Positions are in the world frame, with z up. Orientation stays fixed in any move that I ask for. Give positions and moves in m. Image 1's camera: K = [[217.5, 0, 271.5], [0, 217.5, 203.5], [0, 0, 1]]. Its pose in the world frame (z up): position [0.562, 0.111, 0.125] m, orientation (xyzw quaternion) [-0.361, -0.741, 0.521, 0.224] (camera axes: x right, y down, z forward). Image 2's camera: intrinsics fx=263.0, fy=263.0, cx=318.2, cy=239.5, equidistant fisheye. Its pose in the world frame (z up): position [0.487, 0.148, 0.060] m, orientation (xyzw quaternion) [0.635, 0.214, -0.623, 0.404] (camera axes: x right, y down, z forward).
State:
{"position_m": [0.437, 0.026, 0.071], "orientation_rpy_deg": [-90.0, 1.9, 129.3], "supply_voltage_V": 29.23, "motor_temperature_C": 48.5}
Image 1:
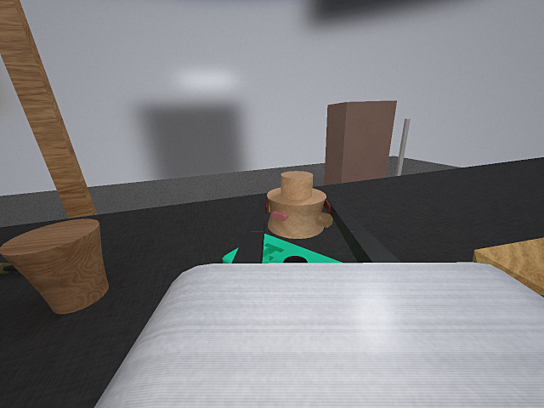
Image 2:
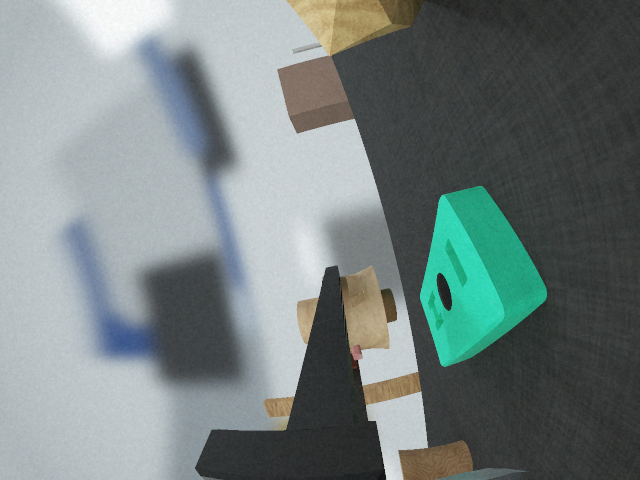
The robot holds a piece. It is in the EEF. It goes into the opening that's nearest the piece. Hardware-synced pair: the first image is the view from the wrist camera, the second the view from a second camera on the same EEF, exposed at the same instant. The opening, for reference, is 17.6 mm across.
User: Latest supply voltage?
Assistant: 29.23 V
